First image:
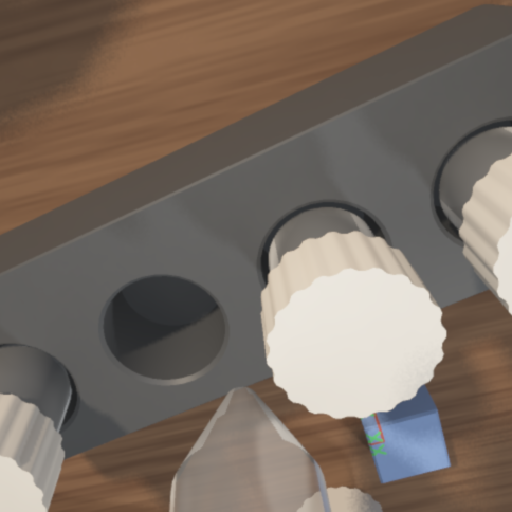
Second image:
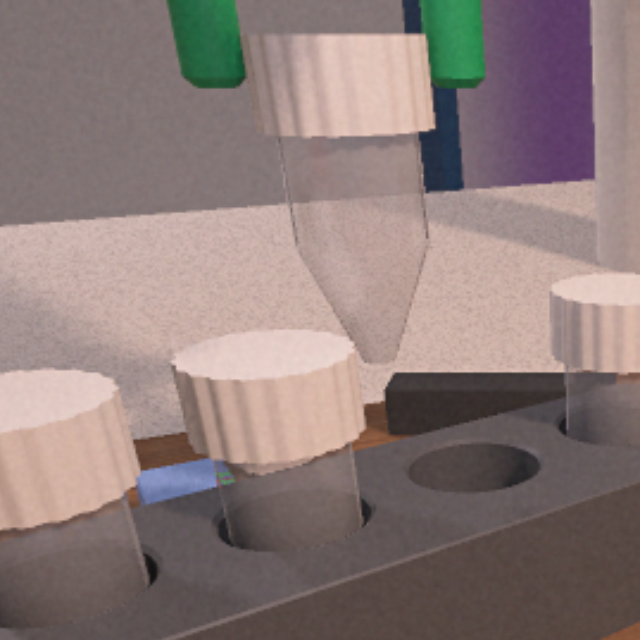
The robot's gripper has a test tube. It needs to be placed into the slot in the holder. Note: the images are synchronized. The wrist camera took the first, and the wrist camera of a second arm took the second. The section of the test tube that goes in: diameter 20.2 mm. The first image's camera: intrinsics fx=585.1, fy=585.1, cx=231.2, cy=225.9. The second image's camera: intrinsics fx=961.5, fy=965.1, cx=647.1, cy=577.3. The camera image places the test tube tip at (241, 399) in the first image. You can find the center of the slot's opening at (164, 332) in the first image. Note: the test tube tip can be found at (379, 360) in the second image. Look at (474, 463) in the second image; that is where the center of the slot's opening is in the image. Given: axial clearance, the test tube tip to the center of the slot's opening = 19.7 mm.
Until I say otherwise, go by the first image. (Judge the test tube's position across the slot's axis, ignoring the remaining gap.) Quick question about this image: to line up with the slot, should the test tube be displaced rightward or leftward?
It should be displaced leftward.

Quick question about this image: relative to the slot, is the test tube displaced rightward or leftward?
It's displaced rightward.

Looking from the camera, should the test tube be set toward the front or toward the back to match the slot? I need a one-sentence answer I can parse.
It should be set toward the back.

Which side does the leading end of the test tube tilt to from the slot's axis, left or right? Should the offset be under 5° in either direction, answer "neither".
neither

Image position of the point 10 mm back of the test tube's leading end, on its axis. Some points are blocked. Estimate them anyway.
(245, 447)

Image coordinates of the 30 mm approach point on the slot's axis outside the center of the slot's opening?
(145, 450)

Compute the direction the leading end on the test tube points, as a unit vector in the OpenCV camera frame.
[-0.03, -0.41, 0.91]

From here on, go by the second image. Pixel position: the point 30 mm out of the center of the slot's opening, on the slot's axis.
(460, 291)

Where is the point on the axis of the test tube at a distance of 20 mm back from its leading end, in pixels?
(361, 231)

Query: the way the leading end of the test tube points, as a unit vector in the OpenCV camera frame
[0.00, 0.87, 0.49]

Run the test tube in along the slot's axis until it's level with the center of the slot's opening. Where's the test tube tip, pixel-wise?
(393, 471)

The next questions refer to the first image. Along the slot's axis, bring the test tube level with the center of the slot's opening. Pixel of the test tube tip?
(238, 330)

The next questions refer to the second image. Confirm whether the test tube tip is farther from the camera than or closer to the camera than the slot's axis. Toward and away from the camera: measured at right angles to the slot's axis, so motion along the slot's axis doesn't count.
closer

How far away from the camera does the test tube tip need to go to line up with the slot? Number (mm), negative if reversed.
1
